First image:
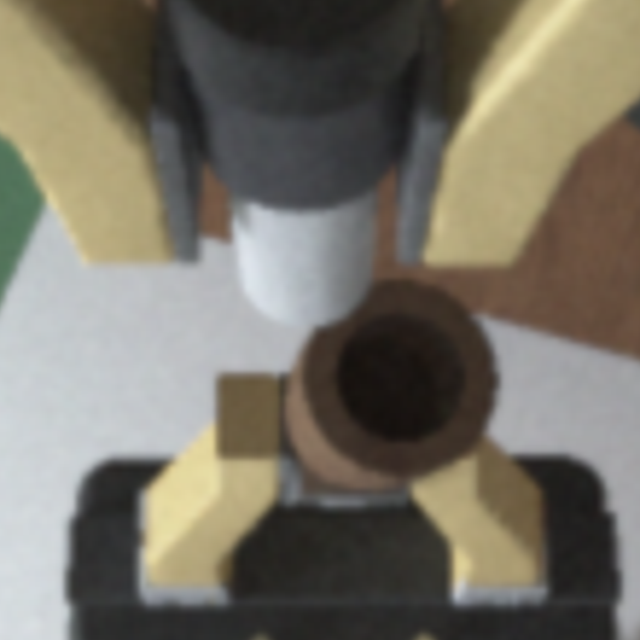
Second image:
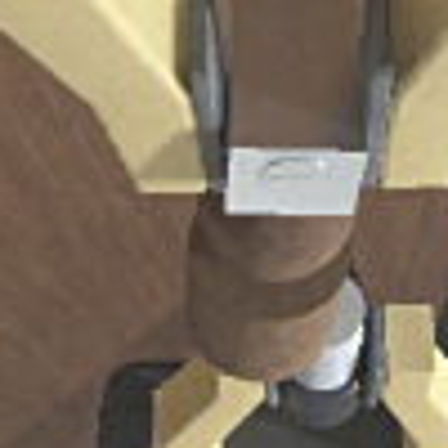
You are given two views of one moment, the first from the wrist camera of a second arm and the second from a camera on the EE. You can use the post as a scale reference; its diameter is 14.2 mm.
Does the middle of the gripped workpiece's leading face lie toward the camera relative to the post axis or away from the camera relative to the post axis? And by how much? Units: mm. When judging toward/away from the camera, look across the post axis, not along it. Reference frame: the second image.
Toward, 6.3 mm
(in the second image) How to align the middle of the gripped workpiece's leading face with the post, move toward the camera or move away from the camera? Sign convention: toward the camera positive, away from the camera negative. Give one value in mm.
-6.3
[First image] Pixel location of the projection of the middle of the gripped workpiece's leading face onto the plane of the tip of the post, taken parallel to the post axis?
[408, 320]
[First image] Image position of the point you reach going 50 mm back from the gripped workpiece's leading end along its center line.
[350, 422]
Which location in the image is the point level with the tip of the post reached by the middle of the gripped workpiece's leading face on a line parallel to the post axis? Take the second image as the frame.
[263, 345]
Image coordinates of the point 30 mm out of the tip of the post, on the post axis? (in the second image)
[327, 252]
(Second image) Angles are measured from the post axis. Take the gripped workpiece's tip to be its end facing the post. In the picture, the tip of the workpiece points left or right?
left
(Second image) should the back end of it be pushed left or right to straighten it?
left
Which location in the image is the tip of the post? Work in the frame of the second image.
[324, 308]
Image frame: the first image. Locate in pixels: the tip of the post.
[306, 264]
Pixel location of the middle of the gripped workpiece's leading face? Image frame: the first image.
[400, 377]
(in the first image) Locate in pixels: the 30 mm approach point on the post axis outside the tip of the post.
[310, 354]
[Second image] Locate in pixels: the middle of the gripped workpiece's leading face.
[259, 314]
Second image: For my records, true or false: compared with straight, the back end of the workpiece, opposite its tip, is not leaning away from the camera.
False
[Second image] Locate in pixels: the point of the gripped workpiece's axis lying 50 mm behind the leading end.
[287, 132]
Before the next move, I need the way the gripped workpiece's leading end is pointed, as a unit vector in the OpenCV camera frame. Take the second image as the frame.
[-0.07, 0.54, 0.84]
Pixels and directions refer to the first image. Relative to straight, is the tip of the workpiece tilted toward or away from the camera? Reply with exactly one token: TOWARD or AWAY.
TOWARD
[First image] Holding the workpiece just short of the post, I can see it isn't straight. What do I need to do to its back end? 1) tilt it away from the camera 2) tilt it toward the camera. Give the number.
2
